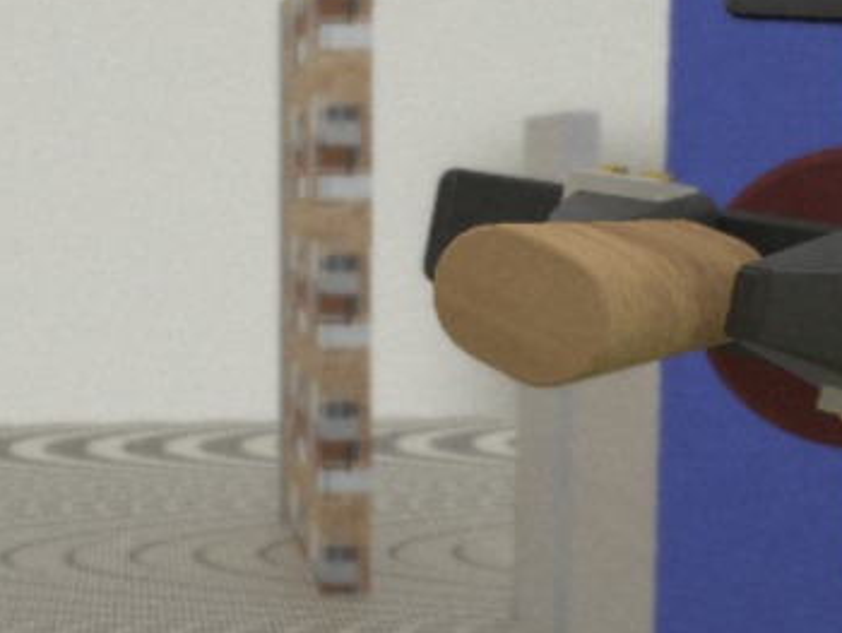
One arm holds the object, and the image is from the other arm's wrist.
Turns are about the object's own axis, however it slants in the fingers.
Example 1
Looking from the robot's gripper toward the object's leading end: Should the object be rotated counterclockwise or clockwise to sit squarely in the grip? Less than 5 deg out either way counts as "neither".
Clockwise
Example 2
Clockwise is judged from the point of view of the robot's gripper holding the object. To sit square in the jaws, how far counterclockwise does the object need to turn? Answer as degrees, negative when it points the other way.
-13
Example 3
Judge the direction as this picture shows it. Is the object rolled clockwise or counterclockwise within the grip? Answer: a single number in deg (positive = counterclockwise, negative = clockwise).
-13
